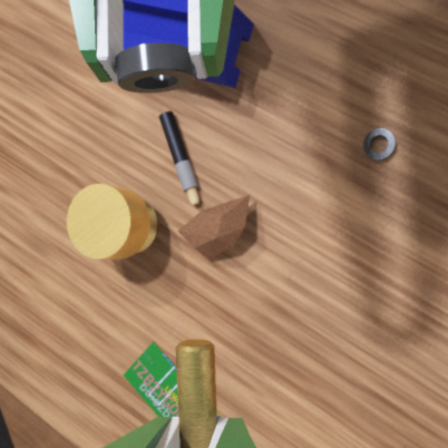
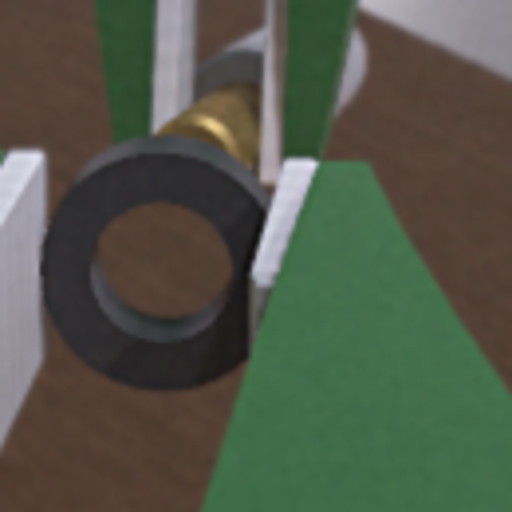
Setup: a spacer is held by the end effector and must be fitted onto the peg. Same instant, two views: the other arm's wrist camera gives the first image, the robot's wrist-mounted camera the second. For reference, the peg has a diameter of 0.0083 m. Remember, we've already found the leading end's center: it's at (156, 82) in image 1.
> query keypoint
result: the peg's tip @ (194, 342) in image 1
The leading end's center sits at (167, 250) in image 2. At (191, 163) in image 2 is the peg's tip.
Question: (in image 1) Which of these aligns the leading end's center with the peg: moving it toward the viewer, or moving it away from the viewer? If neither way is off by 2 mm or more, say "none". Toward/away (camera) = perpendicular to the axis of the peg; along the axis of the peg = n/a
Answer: none
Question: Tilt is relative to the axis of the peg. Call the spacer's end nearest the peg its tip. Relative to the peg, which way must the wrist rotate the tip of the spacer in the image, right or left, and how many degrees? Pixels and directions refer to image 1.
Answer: Left, 3.0 degrees
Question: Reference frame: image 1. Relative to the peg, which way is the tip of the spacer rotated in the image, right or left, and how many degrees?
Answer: Right, 3.0 degrees
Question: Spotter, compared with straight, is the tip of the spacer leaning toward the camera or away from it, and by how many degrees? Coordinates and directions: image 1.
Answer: Toward the camera, 8.2°
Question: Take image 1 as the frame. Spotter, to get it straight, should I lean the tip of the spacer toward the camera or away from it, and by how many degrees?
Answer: Away from the camera, 8.2°
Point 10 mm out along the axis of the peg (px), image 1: (193, 296)
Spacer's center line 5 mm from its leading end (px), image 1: (153, 56)
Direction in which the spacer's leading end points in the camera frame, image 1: [0.10, 0.99, 0.04]
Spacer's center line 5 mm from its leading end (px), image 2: (161, 272)
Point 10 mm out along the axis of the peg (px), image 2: (175, 176)
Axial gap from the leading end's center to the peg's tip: 53.1 mm
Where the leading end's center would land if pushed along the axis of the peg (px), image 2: (254, 159)
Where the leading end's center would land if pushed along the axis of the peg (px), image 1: (169, 343)
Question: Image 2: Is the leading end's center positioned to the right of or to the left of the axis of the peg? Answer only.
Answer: Right
